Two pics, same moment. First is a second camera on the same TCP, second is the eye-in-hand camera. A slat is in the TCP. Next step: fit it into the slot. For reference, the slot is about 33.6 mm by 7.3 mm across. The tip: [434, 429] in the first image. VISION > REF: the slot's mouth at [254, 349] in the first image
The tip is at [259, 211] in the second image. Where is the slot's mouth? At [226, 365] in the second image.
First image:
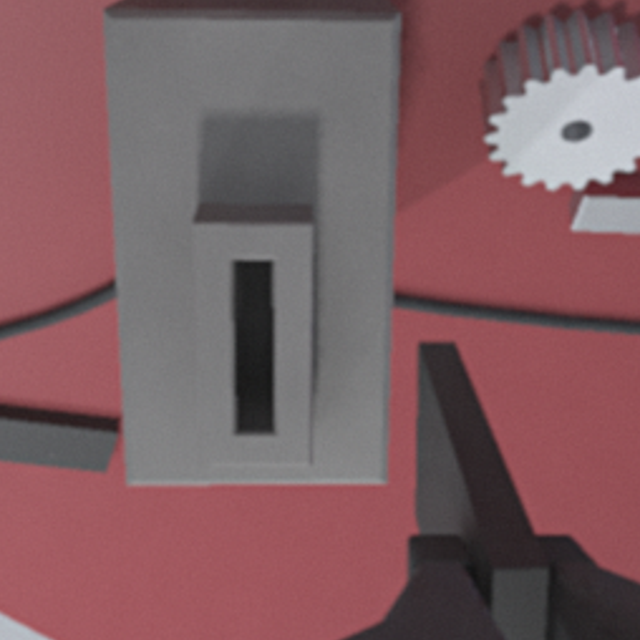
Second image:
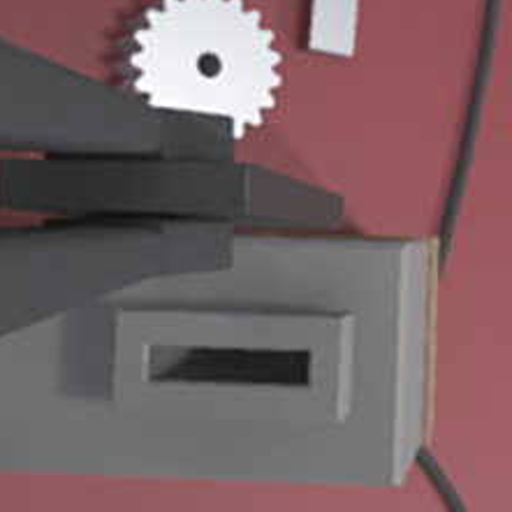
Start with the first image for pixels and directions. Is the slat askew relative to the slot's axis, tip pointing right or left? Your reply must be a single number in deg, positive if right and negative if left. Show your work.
Tip at [434, 429]
50 mm back along its center line: [481, 582]
If it were straight, that would be at [474, 586]
The difference has a component of 6.6 px right
At about 7.46 px/mm, that's 6.6 / 7.46 = 0.9 mm
Its back end leans asin(0.9 / 50) = 1° that way, so its tip points left
=> -1
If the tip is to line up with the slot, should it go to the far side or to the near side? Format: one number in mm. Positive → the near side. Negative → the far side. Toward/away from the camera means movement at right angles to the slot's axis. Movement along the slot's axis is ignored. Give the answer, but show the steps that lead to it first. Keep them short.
The first image: tip at [434, 429], slot at [254, 349]
The second image: tip at [259, 211], slot at [226, 365]
Let g be the gap along the axis, d the offset away from the first image's camera, and s the offset to the right in the first image
s ≈ 30.7 mm
In the first image it looks 10.9 mm out along the axis: 0.36 g + 0.92 d - 0.18 s = 10.9
In the second image it looks -16.7 mm out along the axis: 0.27 g - 0.9 d - 0.33 s = -16.7
Solving: g = 15.3 mm, d = 11.9 mm
=> 11.9
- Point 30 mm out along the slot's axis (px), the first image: [247, 416]
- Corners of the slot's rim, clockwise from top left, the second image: [147, 345], [308, 350], [307, 386], [145, 380]
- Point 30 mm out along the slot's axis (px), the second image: [183, 384]
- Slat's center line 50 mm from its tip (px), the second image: [178, 196]
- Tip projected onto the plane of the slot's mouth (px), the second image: [276, 213]
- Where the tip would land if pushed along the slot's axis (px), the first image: [425, 394]
